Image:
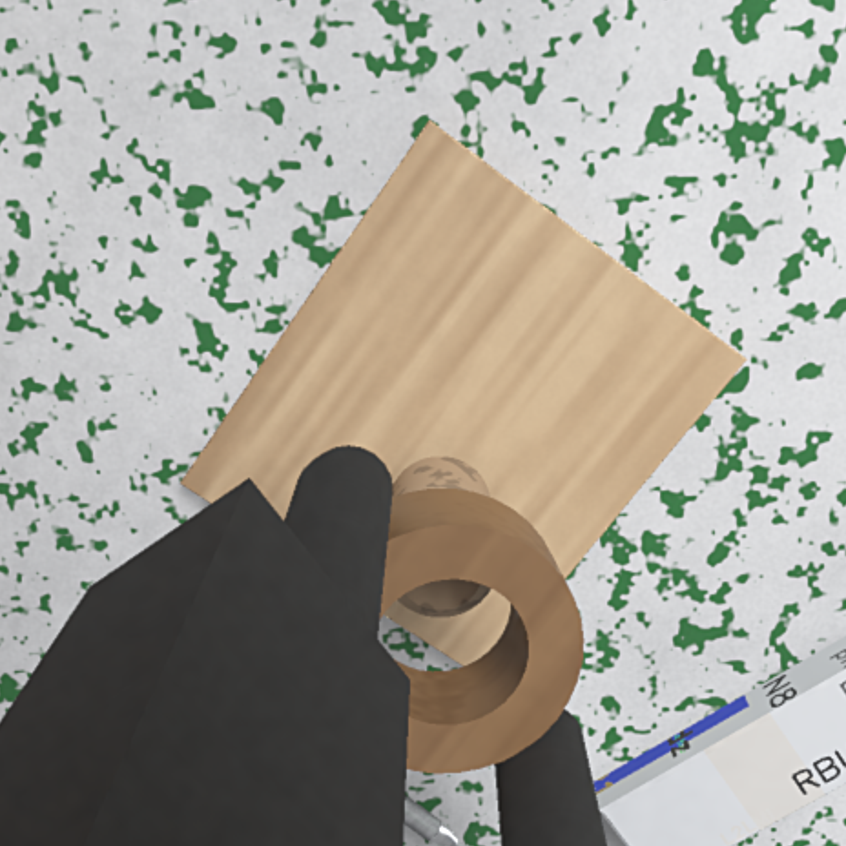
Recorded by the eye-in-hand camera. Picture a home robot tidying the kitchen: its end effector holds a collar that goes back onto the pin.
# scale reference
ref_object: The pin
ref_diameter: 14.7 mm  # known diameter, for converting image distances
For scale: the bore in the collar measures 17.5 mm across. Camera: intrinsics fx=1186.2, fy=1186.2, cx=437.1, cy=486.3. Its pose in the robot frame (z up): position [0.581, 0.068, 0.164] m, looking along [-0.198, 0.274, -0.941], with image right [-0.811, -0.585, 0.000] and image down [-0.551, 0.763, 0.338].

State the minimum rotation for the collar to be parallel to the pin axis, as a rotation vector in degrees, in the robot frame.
[-5, 3, 0]
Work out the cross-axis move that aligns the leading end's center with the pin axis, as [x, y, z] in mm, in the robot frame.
[0.7, -1.3, 0.0]
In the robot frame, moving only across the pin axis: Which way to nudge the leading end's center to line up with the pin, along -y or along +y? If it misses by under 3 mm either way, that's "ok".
ok
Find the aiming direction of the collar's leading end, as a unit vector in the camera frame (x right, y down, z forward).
[-0.09, -0.29, 0.95]
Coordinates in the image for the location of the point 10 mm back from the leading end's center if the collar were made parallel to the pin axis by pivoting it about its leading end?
x=439, y=643
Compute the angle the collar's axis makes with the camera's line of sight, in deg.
23
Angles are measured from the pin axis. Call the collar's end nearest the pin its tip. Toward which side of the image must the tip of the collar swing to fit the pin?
Right
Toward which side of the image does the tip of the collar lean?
Left
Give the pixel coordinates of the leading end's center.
x=438, y=605
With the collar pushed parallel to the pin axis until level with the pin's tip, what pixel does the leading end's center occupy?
x=438, y=582
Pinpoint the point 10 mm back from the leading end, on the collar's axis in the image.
x=446, y=640
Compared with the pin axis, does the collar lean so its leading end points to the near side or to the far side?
Far side
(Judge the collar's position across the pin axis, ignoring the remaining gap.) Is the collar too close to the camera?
No.
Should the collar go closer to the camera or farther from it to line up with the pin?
Closer
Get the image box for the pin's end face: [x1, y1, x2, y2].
[397, 532, 482, 610]
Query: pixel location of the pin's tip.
x=440, y=571
